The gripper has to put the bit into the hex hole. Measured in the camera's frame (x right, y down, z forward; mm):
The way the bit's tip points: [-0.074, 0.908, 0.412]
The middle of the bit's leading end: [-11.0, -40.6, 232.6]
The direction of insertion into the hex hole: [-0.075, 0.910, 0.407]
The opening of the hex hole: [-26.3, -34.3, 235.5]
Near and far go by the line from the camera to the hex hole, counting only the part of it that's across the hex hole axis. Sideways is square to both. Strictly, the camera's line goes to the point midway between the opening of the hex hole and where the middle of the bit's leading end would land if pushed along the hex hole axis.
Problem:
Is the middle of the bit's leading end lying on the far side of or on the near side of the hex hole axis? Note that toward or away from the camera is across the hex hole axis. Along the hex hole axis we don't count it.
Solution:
Near side

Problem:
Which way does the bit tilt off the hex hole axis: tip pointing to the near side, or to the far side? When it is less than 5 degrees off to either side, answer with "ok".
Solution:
ok

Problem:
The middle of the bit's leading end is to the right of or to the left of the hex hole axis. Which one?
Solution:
Right
